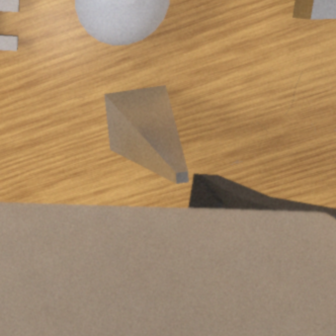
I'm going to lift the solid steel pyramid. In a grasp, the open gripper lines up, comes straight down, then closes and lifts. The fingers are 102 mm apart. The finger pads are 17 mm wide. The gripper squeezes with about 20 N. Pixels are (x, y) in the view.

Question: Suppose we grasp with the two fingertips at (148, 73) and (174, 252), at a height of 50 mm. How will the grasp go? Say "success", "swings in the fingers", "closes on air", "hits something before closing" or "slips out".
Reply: success
